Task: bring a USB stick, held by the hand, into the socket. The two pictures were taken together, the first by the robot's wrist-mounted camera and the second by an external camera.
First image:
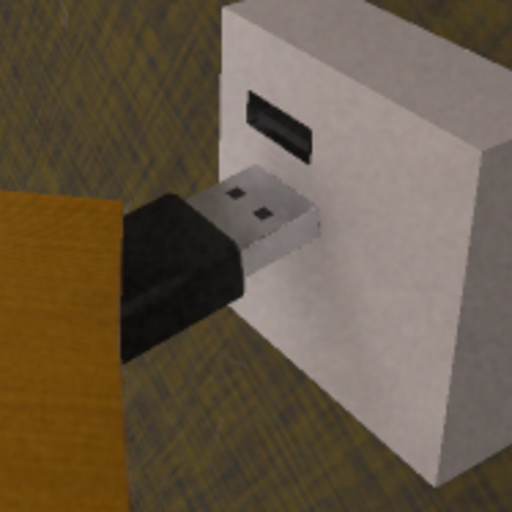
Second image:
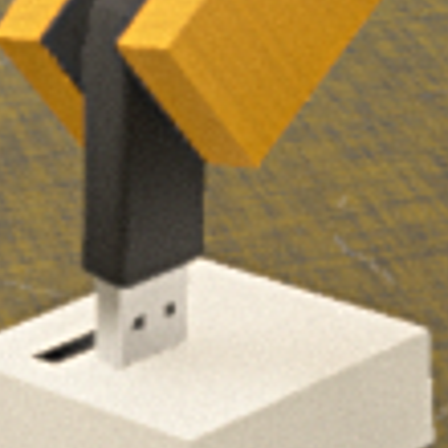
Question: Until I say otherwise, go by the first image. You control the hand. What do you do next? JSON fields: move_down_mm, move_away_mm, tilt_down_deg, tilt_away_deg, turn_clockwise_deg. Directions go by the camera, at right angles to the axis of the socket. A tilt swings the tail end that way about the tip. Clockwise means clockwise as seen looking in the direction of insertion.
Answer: {"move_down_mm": -8.5, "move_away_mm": -2.7, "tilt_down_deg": -7, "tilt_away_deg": -5, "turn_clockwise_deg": 0}
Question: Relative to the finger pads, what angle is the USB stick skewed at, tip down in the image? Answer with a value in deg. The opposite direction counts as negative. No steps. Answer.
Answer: -16
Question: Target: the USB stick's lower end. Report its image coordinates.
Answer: (288,198)
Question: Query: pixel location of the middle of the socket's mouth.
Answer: (278,126)
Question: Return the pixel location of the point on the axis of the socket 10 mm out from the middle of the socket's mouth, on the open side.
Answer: (210,150)
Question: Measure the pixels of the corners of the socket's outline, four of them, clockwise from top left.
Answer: (247,88), (312,129), (310,166), (246,123)
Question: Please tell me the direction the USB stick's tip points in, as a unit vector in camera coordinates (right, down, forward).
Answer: [0.83, -0.38, 0.41]
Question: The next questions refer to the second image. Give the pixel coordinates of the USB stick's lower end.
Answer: (141,350)
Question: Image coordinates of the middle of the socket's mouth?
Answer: (78,345)
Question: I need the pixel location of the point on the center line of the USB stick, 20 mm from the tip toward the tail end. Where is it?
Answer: (143,205)
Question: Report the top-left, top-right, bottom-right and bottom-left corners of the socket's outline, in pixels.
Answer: (29,356), (101,326), (127,334), (55,365)
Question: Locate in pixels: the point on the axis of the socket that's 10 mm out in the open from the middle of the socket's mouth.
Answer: (71,271)
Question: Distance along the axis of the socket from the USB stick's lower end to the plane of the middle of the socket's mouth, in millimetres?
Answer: 0 mm
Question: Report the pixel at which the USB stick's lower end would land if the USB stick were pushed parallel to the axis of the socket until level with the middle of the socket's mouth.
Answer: (141,353)
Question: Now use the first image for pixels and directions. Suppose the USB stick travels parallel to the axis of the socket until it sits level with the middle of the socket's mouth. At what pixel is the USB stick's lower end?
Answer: (291,197)
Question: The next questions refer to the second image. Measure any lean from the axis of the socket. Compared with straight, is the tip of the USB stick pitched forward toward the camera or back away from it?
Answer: The tip is pitched back away from the camera.
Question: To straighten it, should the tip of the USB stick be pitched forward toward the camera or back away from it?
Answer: The tip should be pitched forward toward the camera.
